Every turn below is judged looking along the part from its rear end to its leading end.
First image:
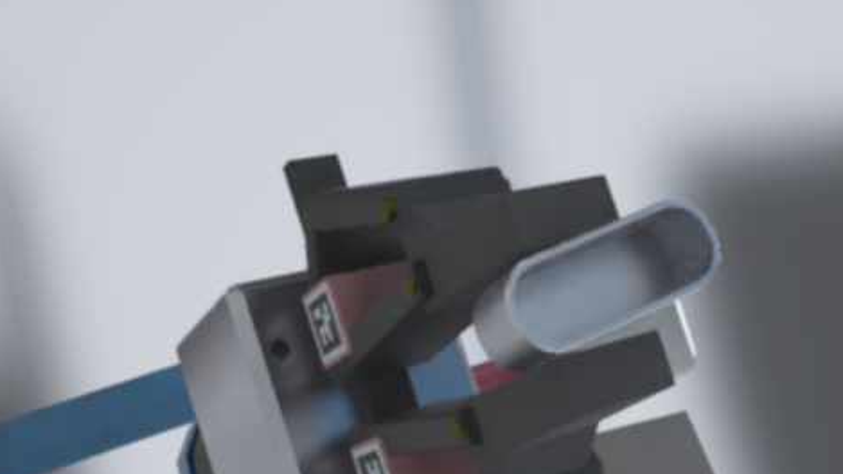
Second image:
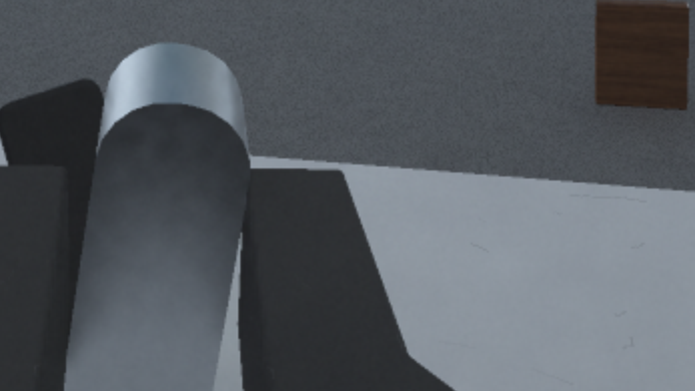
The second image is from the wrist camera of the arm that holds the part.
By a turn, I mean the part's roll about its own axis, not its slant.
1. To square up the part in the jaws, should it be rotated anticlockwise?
yes
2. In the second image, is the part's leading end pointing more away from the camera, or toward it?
away
